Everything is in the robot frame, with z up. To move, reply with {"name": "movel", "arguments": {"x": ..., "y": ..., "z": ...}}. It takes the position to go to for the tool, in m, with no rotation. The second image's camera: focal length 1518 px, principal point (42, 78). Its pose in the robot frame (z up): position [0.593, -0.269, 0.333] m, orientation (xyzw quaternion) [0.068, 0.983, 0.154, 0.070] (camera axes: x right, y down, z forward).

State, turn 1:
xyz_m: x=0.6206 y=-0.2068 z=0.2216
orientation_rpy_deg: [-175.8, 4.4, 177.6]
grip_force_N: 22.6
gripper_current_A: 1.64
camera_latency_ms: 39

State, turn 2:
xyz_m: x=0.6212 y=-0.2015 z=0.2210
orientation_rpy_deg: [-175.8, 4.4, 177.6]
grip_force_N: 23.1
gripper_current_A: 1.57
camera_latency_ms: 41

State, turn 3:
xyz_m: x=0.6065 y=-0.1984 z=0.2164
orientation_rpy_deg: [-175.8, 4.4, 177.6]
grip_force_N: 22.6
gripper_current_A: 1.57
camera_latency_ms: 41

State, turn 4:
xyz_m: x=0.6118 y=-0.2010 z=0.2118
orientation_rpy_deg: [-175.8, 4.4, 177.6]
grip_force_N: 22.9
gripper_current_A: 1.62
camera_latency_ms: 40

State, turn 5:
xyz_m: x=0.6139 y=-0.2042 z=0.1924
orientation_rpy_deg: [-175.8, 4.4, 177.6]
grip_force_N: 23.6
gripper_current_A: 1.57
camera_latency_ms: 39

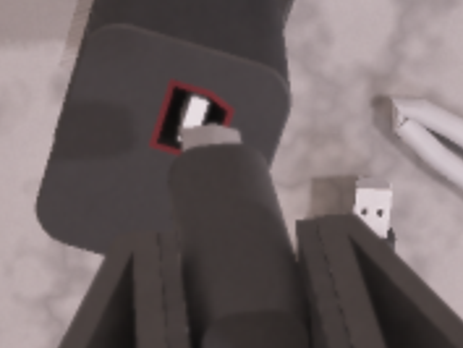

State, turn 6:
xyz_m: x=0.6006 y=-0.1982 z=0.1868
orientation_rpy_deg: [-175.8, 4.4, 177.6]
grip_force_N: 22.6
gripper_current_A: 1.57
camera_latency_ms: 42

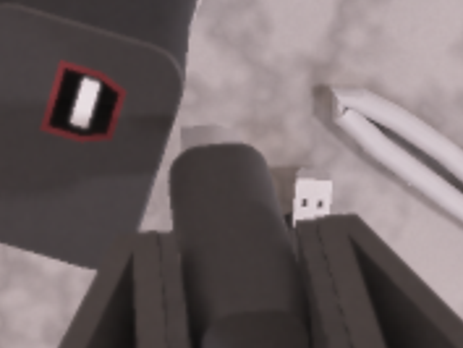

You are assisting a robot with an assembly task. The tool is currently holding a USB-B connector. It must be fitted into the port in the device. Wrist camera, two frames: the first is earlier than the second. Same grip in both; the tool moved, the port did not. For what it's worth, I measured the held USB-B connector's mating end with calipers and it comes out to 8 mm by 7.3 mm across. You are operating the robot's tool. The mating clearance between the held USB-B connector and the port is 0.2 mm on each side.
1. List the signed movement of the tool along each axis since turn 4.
x=-0.0112 y=0.0028 z=-0.0250

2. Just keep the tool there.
{"name": "movel", "arguments": {"x": 0.6006, "y": -0.1982, "z": 0.1868}}
